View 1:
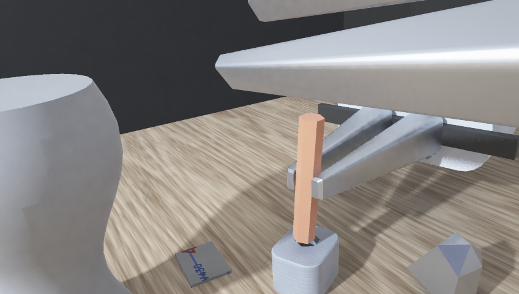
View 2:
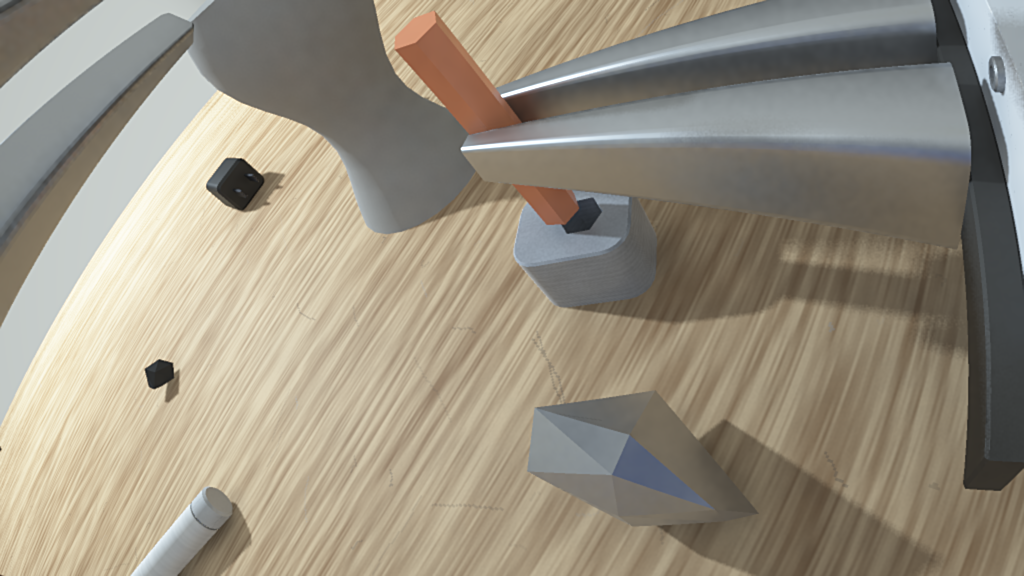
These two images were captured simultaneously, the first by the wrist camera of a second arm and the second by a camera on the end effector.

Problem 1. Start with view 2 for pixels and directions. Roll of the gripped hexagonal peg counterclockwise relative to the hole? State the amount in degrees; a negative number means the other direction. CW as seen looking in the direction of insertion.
-11
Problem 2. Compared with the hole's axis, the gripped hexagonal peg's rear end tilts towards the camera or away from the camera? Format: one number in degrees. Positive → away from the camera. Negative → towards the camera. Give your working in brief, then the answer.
If it were straight, the gripped hexagonal peg would be seen about 49° from end-on
It's seen about 45° from end-on
Its rear end leans 49 - 45 = 4° towards the camera, so its tip points away from the camera
Answer: -4
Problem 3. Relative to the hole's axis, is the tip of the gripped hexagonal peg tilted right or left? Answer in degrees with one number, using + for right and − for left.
2
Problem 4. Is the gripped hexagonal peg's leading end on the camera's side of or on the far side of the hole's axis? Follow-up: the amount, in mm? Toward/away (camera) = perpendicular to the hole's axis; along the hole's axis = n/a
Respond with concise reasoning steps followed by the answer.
View 2: tip at [560, 209], hole at [580, 215]
View 1: tip at [303, 237], hole at [307, 239]
Let g be the gap along the axis, d the offset away from view 2's camera, and s the offset to the right in view 2
s ≈ -3.6 mm
In view 2 it looks 4.4 mm out along the axis: 0.73 g + 0.68 d + 0.01 s = 4.4
In view 1 it looks -1.8 mm across the axis (right is positive): -1.0 d - 0.06 s = -1.8
Solving: g = 4.2 mm, d = 2.0 mm
Answer: Far side, 2.0 mm
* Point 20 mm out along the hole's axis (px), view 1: [306, 207]
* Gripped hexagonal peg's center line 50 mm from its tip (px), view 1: [309, 150]
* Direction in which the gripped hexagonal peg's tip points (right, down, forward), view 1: [-0.01, 0.91, 0.41]
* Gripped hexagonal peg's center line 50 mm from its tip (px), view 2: [459, 82]
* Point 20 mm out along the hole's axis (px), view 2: [548, 167]
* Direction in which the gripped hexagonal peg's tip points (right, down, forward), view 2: [0.50, 0.46, 0.74]
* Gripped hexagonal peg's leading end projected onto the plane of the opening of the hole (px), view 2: [566, 218]
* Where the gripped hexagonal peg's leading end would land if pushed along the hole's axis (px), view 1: [303, 243]
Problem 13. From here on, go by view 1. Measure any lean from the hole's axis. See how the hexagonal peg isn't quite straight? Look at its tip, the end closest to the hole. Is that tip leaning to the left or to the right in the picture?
Left
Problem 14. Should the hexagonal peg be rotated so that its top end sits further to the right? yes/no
no
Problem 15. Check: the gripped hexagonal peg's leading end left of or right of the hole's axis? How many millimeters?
Left, 1.8 mm
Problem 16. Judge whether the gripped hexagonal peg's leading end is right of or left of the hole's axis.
Left
